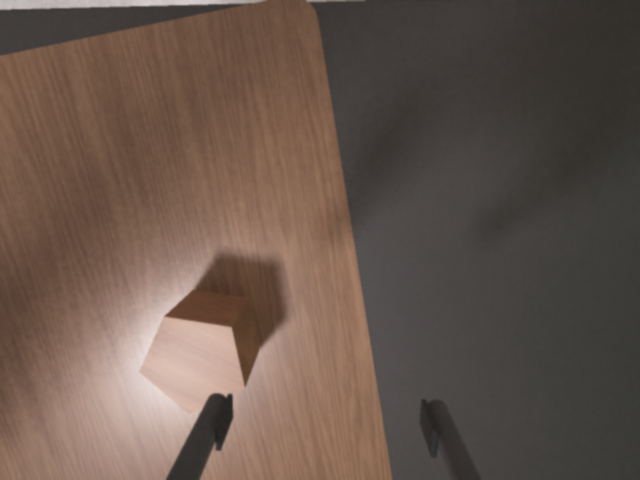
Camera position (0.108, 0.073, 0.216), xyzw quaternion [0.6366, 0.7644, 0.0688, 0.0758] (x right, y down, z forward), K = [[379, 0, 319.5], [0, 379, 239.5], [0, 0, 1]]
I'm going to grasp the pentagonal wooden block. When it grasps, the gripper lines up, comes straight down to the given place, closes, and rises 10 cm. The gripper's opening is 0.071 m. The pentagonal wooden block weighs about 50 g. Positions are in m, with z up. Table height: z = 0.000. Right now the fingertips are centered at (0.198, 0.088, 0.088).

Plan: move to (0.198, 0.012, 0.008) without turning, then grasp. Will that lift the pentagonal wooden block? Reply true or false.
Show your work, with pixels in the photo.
Open fingertips: (140, 295) and (260, 298)
Their height above the table: 0.008 m
Way in: clear.
The fingers overlap it by 0.033 m from their tips.
Width at the pads: 0.035 m
Once gripped, the pads press on it about 20° from head-on.
Weight: about 50 g
Center of mass: (206, 345), 0.023 m horizontally from the middle of where it's gripped
The pads can hold that.
Answer: true
